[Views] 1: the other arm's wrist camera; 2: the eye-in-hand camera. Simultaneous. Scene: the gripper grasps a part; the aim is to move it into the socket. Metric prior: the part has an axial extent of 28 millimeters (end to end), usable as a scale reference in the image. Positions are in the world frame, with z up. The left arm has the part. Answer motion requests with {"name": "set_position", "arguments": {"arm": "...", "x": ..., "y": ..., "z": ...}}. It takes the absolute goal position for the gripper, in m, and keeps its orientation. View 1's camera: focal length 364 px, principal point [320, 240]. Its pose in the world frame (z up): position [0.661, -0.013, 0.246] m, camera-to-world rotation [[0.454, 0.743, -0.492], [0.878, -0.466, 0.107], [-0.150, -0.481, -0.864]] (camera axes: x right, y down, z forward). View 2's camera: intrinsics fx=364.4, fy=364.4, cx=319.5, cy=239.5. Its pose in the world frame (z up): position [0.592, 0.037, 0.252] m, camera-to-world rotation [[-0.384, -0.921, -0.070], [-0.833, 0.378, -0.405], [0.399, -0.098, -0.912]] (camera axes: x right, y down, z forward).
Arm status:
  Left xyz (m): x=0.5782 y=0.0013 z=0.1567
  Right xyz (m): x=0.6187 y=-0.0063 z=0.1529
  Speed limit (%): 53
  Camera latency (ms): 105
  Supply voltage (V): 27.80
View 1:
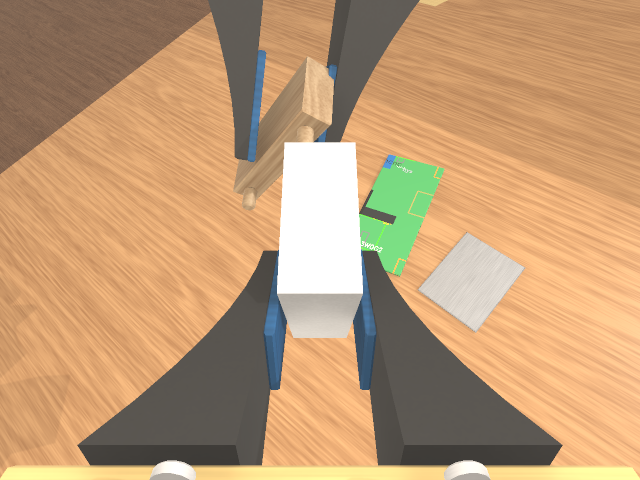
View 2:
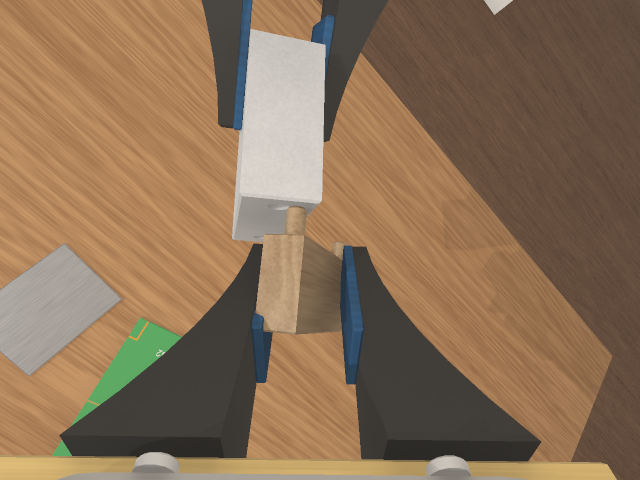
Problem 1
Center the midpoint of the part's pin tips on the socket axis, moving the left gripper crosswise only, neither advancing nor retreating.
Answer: {"name": "set_position", "arguments": {"arm": "left", "x": 0.5841, "y": 0.0134, "z": 0.1501}}
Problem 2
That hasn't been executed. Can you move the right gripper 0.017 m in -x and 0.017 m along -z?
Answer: {"name": "set_position", "arguments": {"arm": "right", "x": 0.6017, "y": -0.0063, "z": 0.1359}}
